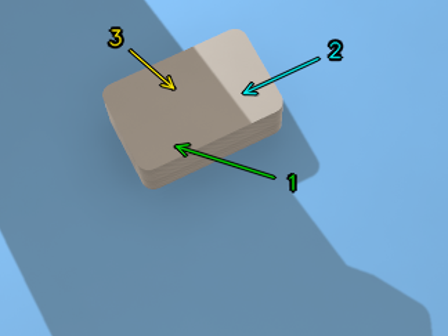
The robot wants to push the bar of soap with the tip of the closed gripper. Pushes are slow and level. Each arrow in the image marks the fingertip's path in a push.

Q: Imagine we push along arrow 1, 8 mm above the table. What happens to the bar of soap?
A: It slides, and turns clockwise by about 25° (seen from above).
